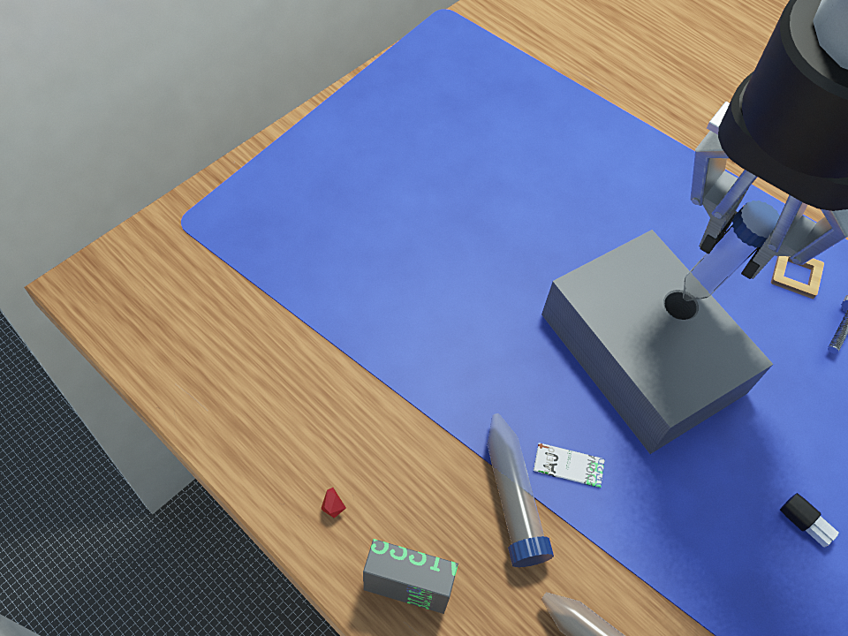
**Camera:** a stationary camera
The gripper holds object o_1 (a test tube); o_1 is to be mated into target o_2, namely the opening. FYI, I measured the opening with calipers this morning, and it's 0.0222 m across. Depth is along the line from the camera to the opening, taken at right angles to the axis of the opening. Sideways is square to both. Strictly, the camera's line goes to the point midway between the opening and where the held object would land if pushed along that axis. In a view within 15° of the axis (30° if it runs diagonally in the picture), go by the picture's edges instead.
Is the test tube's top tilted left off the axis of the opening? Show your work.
Tip at [686, 297]
50 mm back along its center line: [721, 260]
If it were straight, that would be at [711, 256]
The difference has a component of 11.3 px right
At about 1.63 px/mm, that's 11.3 / 1.63 = 6.9 mm
Its top leans asin(6.9 / 50) = 8° that way, so its tip points left
Final answer: no
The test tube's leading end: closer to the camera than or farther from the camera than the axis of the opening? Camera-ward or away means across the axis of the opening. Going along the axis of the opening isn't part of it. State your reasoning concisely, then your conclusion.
Tip at [686, 297], opening at [681, 304]
Gap along the axis ≈ 2.3 mm
Pushed straight in, it lands at [685, 299]
Its miss has a component of 6.6 px farther from the camera
Scale that way ≈ 1.18 px/mm
Offset = 6.6 / 1.18 = 5.6 mm
Final answer: farther
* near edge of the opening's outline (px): [674, 316]
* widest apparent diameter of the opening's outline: 33 px
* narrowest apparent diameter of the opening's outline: 26 px
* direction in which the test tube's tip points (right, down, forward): [-0.18, 0.45, 0.87]
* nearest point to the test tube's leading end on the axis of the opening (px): [682, 303]
